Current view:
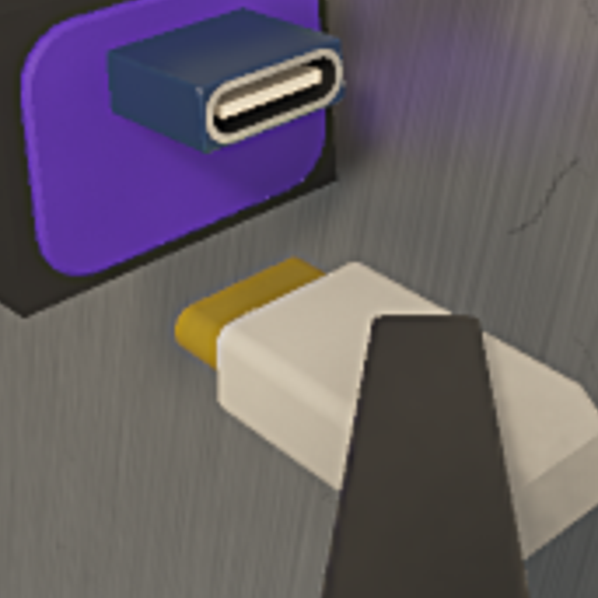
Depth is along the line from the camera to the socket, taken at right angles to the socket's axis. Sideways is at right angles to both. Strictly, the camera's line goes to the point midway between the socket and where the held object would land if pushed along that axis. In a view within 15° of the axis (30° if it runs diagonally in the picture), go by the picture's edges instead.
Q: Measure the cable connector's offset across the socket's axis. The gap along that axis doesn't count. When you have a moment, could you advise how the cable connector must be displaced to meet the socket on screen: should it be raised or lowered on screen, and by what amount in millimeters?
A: Raised, 24.9 mm
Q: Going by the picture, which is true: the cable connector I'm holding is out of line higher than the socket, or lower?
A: lower
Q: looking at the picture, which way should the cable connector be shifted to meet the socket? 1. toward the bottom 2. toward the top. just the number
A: 2
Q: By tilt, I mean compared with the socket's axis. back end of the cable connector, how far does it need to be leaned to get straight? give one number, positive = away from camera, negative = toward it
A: -2°
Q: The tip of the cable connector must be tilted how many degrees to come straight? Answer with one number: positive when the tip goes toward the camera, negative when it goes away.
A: -2°
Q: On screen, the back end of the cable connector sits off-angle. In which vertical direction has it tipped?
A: Down
